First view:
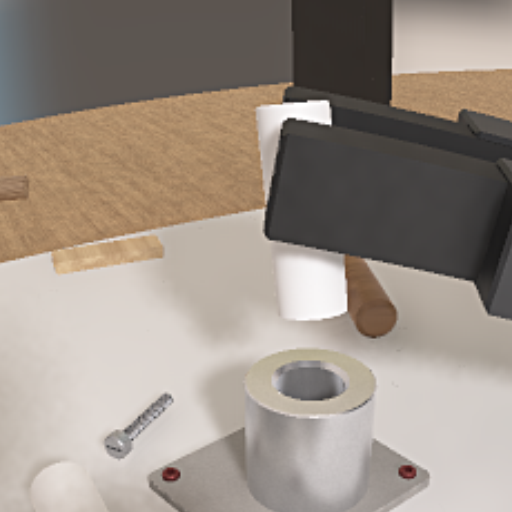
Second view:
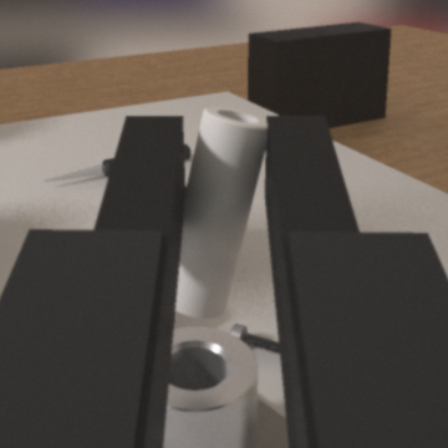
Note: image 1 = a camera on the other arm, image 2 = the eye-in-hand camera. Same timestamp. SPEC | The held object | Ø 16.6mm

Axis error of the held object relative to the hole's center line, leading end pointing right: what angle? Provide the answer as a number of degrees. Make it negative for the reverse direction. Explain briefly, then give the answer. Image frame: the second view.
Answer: Leading end at [194, 300]
30 mm back along its center line: [220, 188]
If it were straight, that would be at [192, 189]
The difference has a component of 28.0 px right
At about 4.14 px/mm, that's 28.0 / 4.14 = 6.8 mm
Its tail end leans asin(6.8 / 30) = 13° that way, so its leading end points left
Answer: -13
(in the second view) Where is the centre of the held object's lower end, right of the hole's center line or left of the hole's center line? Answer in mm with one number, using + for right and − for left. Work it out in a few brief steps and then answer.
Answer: Leading end at [194, 300], hole at [194, 364]
Gap along the axis ≈ 18.9 mm
Pushed straight in, it lands at [194, 364]
Its miss has a component of 0.0 px right
Scale that way ≈ 3.86 px/mm
Offset = 0.0 / 3.86 = 0.0 mm
Answer: 0.0
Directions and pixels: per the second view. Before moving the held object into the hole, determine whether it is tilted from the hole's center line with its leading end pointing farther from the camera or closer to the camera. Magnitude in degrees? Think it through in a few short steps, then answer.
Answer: If it were straight, the held object would be seen about 57° from end-on
It's seen about 63° from end-on
Its tail end leans 63 - 57 = 6° farther from the camera, so its leading end points closer to the camera
Answer: 6° closer
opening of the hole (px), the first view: [310, 379]
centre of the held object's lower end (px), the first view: [312, 311]
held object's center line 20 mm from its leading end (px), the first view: [304, 226]
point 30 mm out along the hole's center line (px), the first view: [312, 267]
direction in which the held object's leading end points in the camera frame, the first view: [0.12, 0.91, 0.40]
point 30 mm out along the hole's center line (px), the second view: [193, 260]
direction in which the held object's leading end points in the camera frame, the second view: [-0.21, 0.96, 0.17]
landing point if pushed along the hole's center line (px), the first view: [311, 379]
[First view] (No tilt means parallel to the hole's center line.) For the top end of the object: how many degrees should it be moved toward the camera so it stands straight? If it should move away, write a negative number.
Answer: +13°
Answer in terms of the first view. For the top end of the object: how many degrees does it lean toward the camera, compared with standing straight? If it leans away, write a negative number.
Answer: -13°
